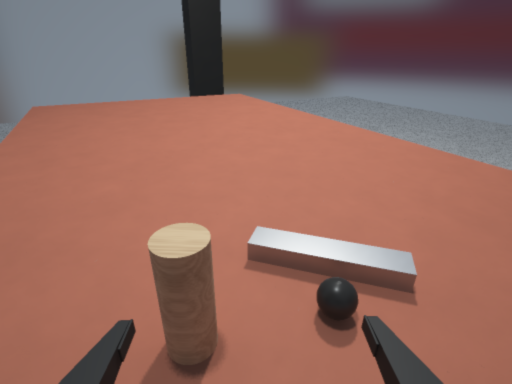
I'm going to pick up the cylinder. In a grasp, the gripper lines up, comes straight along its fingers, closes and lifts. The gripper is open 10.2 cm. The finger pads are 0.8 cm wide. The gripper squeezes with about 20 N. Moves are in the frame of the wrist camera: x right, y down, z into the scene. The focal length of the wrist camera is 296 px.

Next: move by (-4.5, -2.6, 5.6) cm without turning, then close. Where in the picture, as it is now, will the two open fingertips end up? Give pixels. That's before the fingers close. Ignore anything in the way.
(99, 244) and (260, 242)

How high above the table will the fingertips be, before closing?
9.5 cm

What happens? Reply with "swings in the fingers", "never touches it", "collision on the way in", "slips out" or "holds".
holds

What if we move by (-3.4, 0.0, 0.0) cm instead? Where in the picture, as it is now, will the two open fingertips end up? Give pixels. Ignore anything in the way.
(57, 324) and (286, 321)

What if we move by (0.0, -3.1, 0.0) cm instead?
(134, 255) and (362, 253)

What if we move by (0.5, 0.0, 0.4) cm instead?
(149, 320) and (370, 317)

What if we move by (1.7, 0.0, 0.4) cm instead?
(174, 320) and (395, 317)

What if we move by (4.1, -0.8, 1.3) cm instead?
(229, 297) and (435, 294)

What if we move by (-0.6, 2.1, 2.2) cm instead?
(140, 345) and (335, 341)

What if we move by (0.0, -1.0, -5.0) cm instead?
(60, 370) and (425, 363)

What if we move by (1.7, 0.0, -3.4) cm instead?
(144, 372) and (450, 365)
